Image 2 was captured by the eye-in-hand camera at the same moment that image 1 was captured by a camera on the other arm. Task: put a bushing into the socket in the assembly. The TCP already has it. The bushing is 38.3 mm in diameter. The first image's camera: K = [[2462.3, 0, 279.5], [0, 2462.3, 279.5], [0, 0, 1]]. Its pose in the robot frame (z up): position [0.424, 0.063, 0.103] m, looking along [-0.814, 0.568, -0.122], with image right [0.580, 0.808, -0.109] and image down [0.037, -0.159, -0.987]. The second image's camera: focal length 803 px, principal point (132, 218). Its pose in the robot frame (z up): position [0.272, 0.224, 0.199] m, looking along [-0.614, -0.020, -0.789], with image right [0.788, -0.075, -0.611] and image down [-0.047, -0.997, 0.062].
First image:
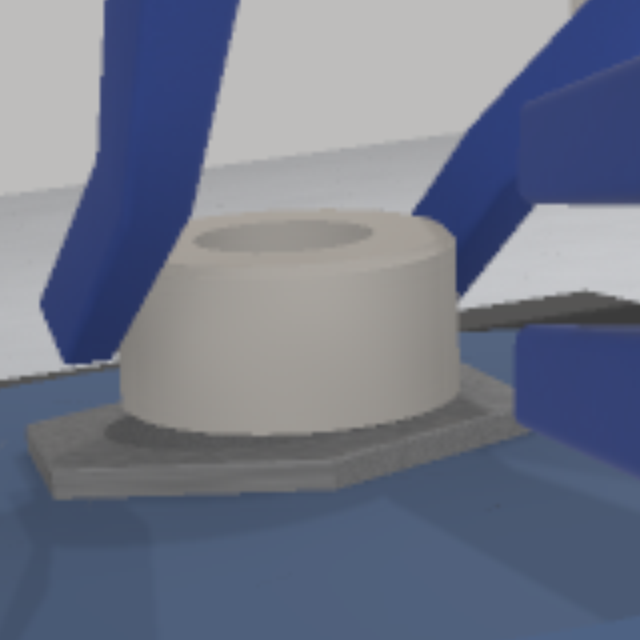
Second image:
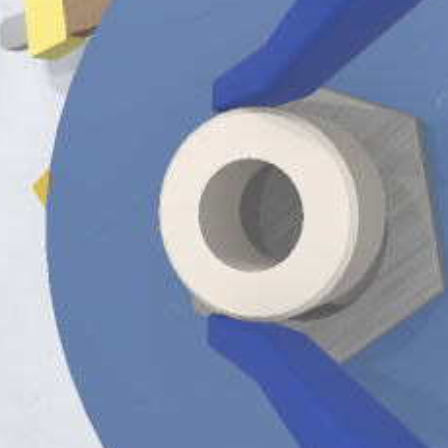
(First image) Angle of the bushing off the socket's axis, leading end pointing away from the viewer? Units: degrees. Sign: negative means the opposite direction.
4
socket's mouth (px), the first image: (273, 412)
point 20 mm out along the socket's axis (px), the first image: (254, 236)
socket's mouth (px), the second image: (292, 223)
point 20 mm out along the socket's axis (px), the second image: (241, 231)
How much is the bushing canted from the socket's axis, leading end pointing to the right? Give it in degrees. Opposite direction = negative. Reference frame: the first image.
-3
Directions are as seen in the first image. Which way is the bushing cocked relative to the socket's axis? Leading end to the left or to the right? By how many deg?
3 degrees left
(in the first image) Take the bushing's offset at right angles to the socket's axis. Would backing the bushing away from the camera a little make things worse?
Yes
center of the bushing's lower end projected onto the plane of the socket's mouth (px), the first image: (292, 408)
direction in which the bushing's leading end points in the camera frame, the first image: [0.05, 0.98, 0.19]
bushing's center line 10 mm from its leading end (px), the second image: (266, 213)
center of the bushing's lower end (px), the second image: (286, 211)
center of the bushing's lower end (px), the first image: (290, 391)
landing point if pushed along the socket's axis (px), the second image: (291, 210)
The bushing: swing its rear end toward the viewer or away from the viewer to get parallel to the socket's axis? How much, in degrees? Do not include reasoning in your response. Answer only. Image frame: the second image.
5 degrees away
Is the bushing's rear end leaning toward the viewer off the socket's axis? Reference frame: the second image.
yes
